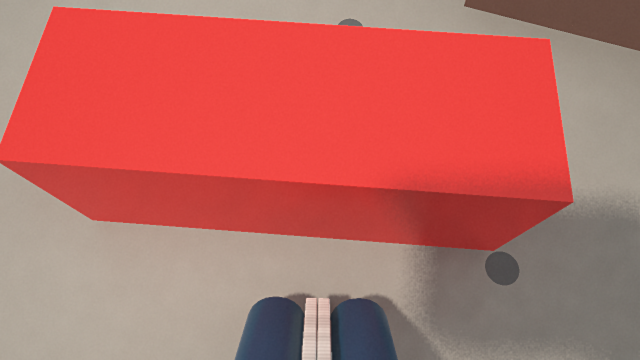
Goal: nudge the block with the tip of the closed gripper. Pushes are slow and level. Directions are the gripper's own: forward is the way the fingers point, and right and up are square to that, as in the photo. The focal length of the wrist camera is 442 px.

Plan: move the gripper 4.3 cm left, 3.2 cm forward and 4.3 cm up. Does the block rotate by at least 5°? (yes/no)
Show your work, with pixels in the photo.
The push goes from [317, 322] to [157, 103].
In the photo, it goes mostly up.
The center of mass is at [294, 140]. Projected to the push's height, it's at [296, 160].
The push's line passes left of the center of mass.
Pushing up, left of the center of mass, turns it clockwise.
Answer: yes
